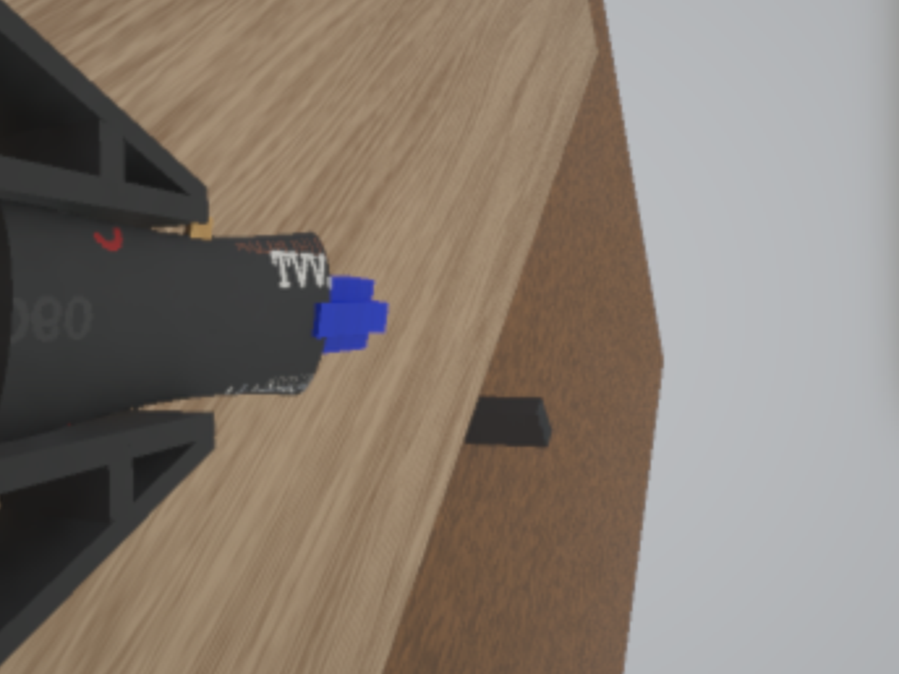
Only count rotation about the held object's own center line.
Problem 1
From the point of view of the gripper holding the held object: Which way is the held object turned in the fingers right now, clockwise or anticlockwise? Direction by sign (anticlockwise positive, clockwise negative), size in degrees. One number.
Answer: -10
